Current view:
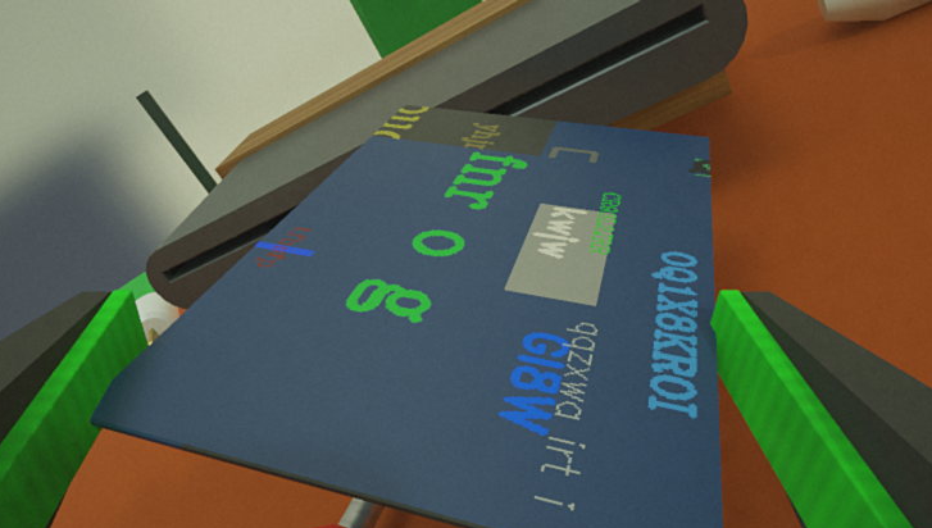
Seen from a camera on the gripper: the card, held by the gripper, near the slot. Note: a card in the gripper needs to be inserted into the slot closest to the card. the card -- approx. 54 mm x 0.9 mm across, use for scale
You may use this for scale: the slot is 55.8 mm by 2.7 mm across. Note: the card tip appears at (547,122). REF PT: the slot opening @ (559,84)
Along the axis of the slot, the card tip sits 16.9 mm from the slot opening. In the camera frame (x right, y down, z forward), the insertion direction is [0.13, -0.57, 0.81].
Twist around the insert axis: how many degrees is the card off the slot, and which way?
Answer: 29°, clockwise

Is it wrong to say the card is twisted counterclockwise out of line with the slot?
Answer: Yes

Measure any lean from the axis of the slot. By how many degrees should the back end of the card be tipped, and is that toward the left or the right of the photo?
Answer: 11°, toward the right.

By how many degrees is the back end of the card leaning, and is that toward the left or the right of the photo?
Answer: 11°, toward the left.

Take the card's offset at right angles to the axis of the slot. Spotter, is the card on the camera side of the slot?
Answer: No

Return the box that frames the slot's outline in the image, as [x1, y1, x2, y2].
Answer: [432, 6, 706, 150]

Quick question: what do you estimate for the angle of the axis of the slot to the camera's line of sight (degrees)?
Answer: 16

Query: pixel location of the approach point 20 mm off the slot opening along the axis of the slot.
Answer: (562,118)

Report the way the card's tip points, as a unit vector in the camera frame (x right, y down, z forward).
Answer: [0.32, -0.56, 0.76]

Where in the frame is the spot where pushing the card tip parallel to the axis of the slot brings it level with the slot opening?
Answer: (546,93)

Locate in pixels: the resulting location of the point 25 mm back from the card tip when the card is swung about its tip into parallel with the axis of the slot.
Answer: (550,178)
